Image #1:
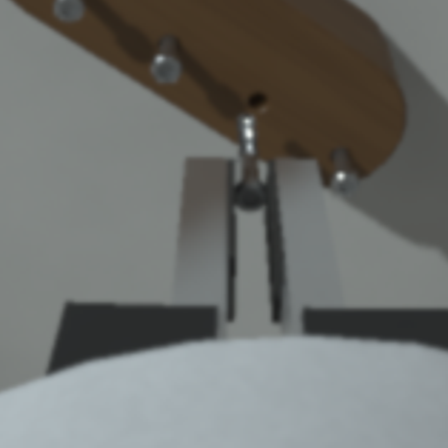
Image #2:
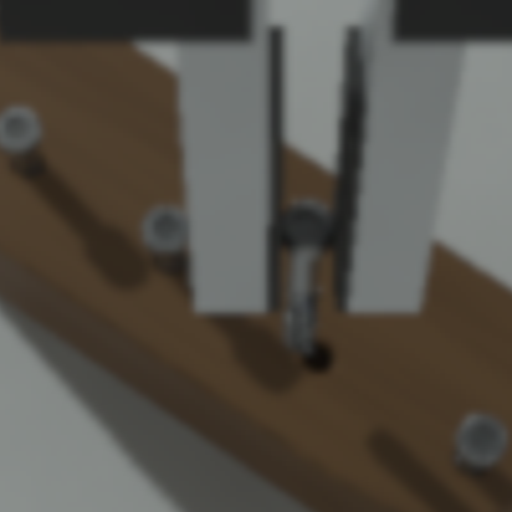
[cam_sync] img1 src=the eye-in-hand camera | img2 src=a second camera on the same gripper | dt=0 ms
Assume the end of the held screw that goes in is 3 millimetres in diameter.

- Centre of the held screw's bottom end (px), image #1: (246, 122)
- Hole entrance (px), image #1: (258, 102)
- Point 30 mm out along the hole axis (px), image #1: (263, 201)
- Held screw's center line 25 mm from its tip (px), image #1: (250, 194)
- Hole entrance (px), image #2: (319, 357)
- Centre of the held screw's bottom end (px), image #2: (299, 338)
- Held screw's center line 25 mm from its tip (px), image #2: (307, 231)
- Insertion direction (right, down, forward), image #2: [0.03, 0.34, 0.94]
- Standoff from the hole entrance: 6.9 mm
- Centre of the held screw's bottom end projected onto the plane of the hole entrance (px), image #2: (298, 357)
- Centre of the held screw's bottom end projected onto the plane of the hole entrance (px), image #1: (245, 101)
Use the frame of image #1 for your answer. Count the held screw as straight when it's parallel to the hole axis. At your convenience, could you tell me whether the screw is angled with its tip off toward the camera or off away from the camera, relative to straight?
Away
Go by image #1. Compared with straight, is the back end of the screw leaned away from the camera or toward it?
Toward the camera
